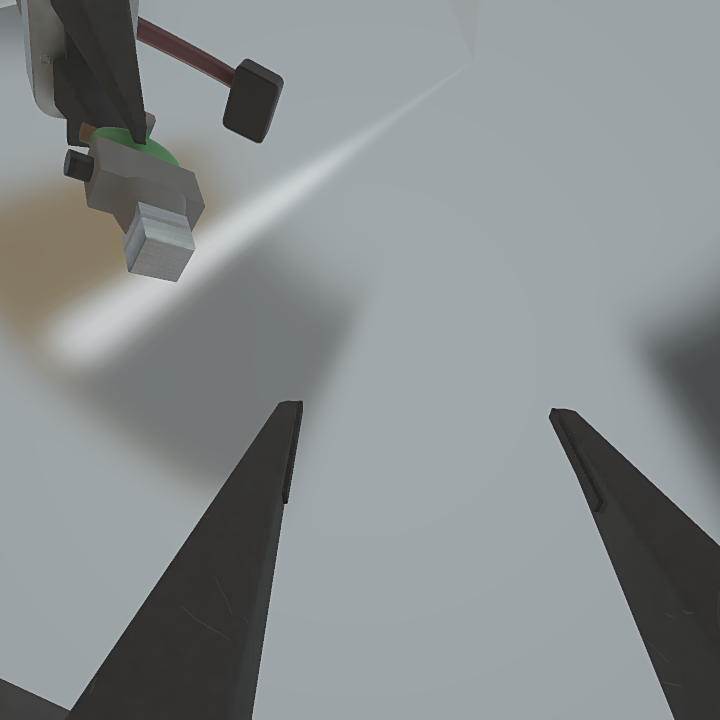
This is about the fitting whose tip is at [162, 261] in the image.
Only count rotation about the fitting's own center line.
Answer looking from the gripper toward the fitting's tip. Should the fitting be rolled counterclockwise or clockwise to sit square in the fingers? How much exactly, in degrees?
14° clockwise
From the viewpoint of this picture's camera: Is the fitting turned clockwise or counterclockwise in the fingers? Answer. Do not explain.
clockwise
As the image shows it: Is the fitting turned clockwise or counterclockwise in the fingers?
clockwise
